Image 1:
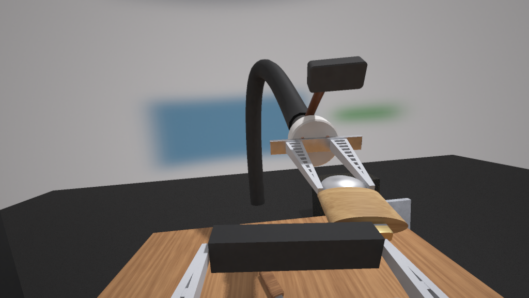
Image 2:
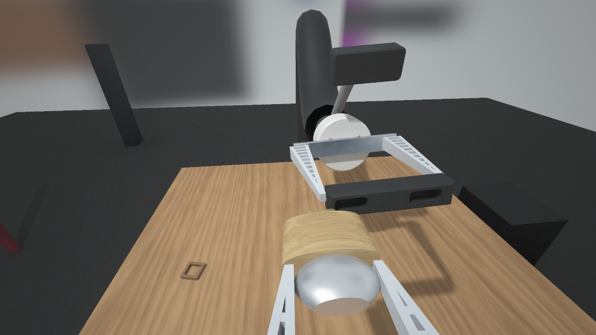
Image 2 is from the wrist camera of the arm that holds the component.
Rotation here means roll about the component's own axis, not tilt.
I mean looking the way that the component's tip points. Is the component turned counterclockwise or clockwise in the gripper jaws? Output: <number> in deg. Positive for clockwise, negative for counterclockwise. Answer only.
-3.9
